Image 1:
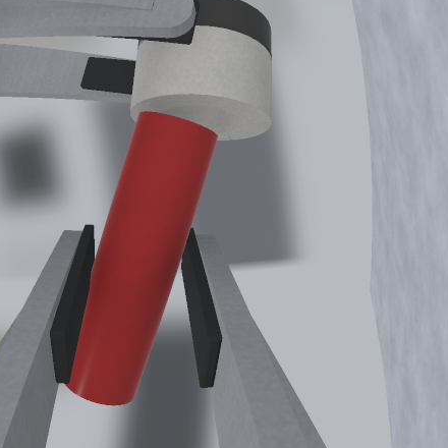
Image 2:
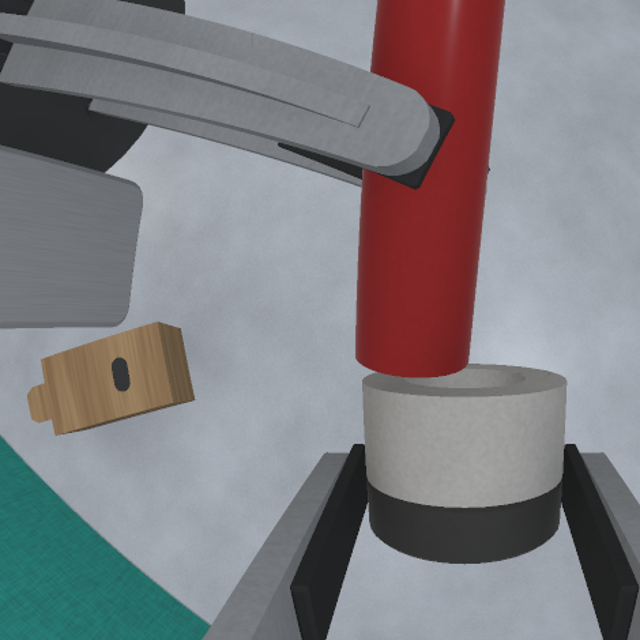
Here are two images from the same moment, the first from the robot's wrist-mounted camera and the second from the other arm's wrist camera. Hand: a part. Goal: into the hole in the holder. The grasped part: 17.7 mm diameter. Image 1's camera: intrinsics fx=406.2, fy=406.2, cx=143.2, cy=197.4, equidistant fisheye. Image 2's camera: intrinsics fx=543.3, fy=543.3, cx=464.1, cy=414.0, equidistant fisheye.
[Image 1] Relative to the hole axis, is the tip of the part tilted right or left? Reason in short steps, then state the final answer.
Tip at [178, 125]
50 mm back along its center line: [112, 341]
If it were straight, that would be at [155, 360]
The difference has a component of 47.6 px left
At about 4.61 px/mm, that's 47.6 / 4.61 = 10.3 mm
Its back end leans asin(10.3 / 50) = 12° that way, so its tip points right
=> right
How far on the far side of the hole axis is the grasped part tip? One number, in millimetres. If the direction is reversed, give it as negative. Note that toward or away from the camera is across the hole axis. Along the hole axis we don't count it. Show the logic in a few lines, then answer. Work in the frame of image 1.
Image 1: tip at [178, 125], hole at [200, 120]
Image 2: tip at [412, 356], hole at [464, 377]
Let g be the gap along the axis, d the offset away from image 1's camera, and s the offset to the right in image 1
s ≈ -4.9 mm
In image 1 it looks 1.3 mm out along the axis: 0.95 g + 0.32 d + 0.01 s = 1.3
In image 2 it looks -8.2 mm across the axis (right is positive): 0.99 d + 0.14 s = -8.2
Solving: g = 4.0 mm, d = -7.6 mm
=> -7.6
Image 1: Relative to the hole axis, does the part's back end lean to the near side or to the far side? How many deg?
7° to the far side
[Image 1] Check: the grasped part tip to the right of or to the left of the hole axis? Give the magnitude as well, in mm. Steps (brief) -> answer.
Tip at [178, 125], hole at [200, 120]
Gap along the axis ≈ 4.0 mm
Pushed straight in, it lands at [179, 108]
Its miss has a component of 21.5 px left
Scale that way ≈ 4.43 px/mm
Offset = 21.5 / 4.43 = 4.9 mm
=> 4.9 mm left
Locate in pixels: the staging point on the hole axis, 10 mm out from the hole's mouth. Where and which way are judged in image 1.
[197, 162]
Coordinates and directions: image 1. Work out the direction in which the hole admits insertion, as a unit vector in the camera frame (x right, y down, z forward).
[0.10, -0.99, 0.12]
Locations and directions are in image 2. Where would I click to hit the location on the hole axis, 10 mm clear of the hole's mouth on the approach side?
[464, 315]
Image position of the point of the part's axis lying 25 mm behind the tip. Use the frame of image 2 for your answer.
[423, 193]
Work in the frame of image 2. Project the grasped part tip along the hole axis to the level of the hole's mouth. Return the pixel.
[412, 381]
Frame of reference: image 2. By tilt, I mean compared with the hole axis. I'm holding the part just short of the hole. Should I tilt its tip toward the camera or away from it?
Toward the camera.
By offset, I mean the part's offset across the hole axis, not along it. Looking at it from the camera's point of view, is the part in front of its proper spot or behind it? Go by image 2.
front
